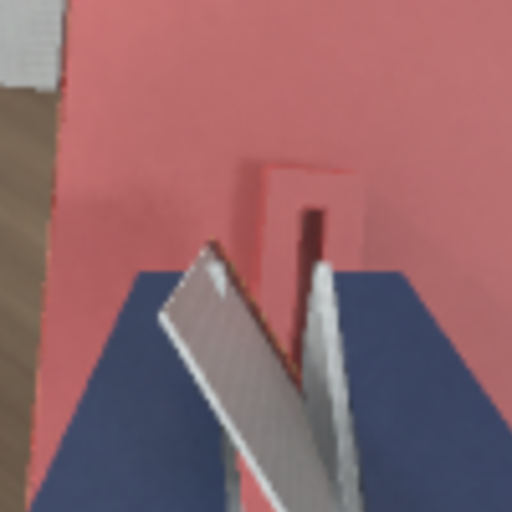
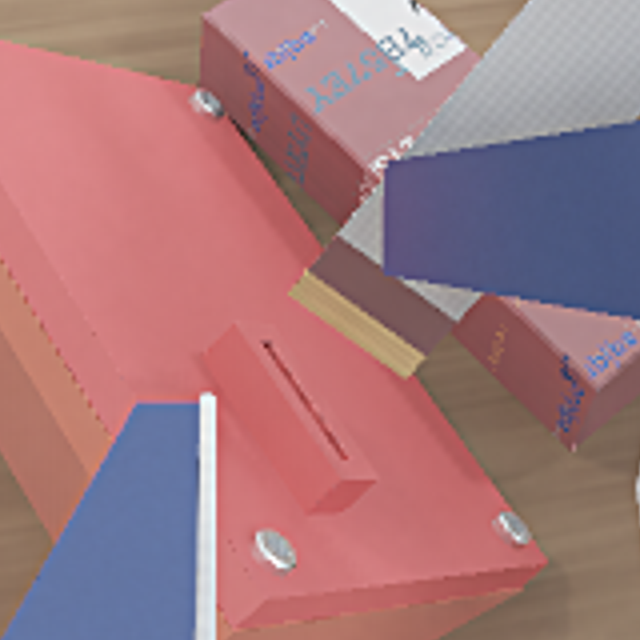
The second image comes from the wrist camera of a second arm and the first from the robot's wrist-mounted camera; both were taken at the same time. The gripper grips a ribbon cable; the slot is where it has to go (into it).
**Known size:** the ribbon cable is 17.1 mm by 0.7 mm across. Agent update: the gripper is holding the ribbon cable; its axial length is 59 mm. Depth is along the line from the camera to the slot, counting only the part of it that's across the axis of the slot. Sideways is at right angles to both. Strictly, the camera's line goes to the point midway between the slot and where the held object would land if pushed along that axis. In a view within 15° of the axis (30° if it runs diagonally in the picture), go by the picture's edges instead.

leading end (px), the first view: [267, 329]
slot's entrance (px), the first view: [306, 316]
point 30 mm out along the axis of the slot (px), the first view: [358, 367]
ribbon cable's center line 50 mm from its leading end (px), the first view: [251, 428]
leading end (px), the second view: [347, 335]
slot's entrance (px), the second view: [306, 399]
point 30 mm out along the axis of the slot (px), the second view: [473, 230]
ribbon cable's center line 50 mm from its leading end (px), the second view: [618, 19]
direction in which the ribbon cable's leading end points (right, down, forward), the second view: [-0.55, 0.70, 0.47]
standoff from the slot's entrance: 0.011 m
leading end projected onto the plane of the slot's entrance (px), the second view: [284, 399]
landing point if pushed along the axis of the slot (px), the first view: [253, 311]

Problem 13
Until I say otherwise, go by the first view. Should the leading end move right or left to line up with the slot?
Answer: right

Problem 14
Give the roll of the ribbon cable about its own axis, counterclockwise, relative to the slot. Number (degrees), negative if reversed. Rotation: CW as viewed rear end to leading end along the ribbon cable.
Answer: 36

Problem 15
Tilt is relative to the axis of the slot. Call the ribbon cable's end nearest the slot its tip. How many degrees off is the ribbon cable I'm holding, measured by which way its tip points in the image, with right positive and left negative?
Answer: 7°

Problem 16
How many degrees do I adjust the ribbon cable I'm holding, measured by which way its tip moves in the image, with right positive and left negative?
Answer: -7°

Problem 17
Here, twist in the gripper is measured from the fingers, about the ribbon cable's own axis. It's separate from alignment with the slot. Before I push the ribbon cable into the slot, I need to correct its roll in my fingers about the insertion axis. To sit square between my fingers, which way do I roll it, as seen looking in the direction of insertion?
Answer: Clockwise

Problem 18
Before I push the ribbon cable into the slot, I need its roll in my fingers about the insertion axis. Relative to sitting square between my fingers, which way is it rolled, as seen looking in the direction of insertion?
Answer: Counterclockwise
